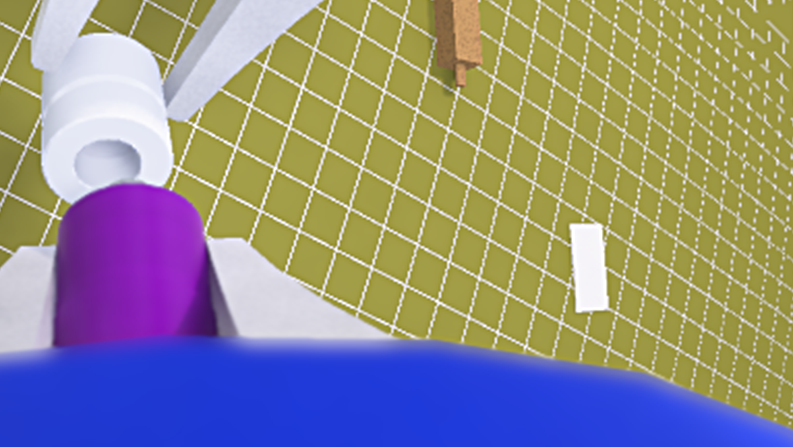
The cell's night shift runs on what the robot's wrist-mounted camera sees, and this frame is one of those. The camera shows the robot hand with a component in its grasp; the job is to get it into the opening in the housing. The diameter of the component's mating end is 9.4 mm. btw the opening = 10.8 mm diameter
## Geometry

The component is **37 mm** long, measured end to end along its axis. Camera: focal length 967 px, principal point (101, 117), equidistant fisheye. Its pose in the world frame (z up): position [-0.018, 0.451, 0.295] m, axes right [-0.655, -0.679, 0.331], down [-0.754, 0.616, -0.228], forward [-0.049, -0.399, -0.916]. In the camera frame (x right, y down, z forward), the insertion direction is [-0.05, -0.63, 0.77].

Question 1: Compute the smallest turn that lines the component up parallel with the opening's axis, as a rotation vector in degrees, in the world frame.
[1, -1, 2]
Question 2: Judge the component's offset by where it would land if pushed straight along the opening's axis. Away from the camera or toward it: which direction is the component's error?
Toward the camera.
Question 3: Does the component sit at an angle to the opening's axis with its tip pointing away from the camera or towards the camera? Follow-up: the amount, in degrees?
0°
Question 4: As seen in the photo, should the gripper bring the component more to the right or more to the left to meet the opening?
It should bring it more to the left.
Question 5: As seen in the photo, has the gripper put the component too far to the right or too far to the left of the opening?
It has put it too far to the right.
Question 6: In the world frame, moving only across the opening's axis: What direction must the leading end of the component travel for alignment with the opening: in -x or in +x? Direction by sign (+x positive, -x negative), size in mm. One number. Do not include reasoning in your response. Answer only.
-3.6
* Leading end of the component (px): (129, 198)
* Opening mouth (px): (107, 165)
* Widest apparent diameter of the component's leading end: 54 px
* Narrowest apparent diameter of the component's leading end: 39 px
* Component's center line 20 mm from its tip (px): (134, 306)
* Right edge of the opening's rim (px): (141, 162)
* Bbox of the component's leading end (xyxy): [101, 178, 156, 217]
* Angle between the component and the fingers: 28°
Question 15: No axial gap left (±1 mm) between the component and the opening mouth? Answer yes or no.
No
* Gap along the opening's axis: 15.9 mm
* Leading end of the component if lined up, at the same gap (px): (113, 238)
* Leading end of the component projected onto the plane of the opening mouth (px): (122, 126)
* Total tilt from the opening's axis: 2°
